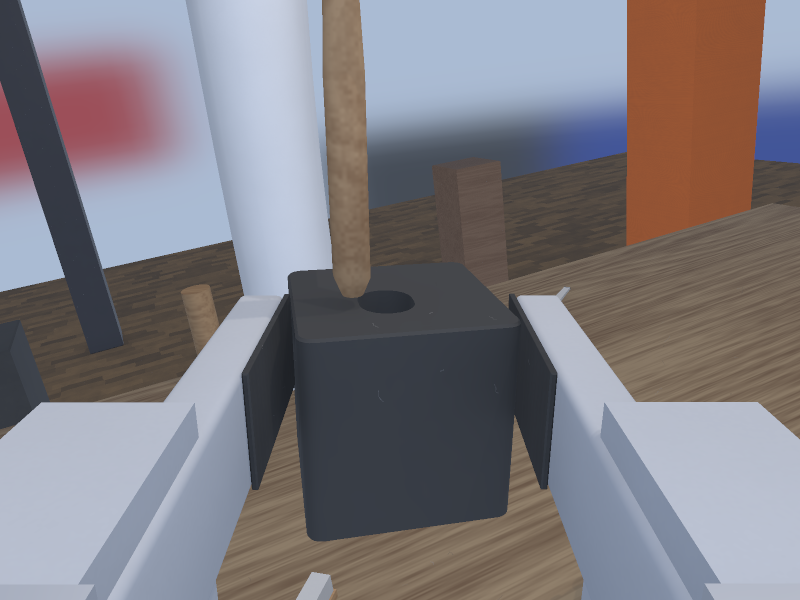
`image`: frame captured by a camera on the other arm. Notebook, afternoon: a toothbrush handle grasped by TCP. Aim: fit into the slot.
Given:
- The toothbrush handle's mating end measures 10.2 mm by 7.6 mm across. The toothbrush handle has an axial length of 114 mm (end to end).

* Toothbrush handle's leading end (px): (352, 292)
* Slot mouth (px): (385, 301)
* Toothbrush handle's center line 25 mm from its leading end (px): (347, 174)
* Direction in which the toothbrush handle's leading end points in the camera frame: [0.01, 0.93, 0.38]
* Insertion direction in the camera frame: [0.00, 0.94, 0.34]
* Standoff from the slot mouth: 3 mm
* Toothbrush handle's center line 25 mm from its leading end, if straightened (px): (349, 173)
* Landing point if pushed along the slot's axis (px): (352, 304)
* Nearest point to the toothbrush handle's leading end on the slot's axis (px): (385, 289)

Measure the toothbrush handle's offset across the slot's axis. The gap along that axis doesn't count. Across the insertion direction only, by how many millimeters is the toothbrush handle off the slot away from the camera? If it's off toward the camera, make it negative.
-1 mm

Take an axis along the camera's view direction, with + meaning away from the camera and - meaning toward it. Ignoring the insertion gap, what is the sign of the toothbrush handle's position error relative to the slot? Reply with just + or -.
-

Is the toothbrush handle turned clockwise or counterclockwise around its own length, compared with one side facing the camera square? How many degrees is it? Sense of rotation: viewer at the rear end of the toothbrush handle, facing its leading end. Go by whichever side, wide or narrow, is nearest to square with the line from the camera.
7° counterclockwise

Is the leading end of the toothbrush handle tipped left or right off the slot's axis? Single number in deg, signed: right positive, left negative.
1

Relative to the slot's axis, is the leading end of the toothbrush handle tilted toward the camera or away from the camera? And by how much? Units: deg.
2° away

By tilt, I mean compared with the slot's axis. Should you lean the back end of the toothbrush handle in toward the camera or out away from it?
away
